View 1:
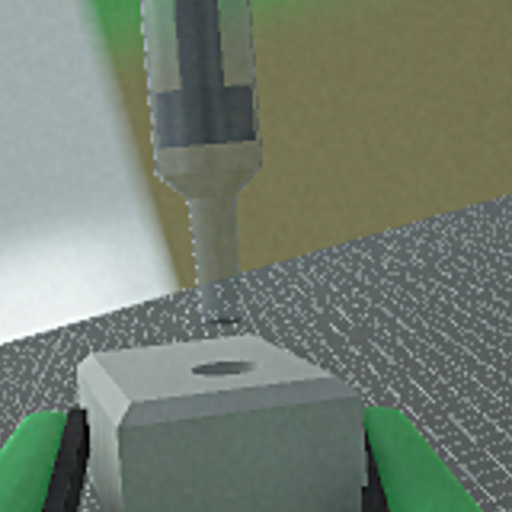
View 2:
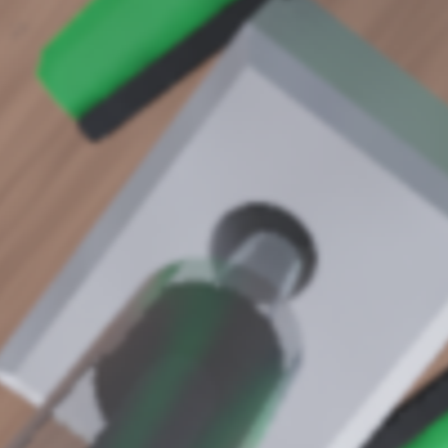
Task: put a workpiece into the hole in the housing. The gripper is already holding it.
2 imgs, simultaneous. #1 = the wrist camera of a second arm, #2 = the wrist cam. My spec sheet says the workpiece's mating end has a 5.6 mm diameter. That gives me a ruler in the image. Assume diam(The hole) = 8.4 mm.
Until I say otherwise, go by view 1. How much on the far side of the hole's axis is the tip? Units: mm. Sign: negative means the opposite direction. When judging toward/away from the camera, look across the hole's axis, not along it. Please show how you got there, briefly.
View 1: tip at x=222, y=321, hole at x=226, y=368
View 2: tip at x=269, y=261, hole at x=263, y=253
Let g be the gap along the axis, d the offset away from view 1's camera, and s the offset to the right in view 1
s ≈ -0.1 mm
In view 1 it looks 5.3 mm out along the axis: 0.98 g + 0.19 d = 5.3
In view 2 it looks 0.2 mm out along the axis: 0.4 g + 0.88 d - 0.24 s = 0.2
Solving: g = 5.9 mm, d = -2.5 mm
=> -2.5
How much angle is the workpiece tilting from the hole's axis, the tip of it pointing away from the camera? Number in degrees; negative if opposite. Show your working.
If it were straight, the workpiece would be seen about 81° from end-on
It's seen about 81° from end-on
Its rear end leans 81 - 81 = 0°
=> 0
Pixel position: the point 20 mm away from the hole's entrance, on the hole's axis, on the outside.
x=212, y=197
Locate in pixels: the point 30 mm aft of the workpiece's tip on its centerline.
x=200, y=56
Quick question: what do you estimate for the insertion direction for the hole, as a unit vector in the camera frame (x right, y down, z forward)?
[0.08, 0.99, 0.08]
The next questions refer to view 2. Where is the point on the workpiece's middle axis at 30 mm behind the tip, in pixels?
x=163, y=413
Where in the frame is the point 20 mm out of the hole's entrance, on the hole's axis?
x=194, y=346
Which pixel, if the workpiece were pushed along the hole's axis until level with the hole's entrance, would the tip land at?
x=287, y=236
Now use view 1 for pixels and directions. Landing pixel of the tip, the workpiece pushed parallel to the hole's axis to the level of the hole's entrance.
x=226, y=372
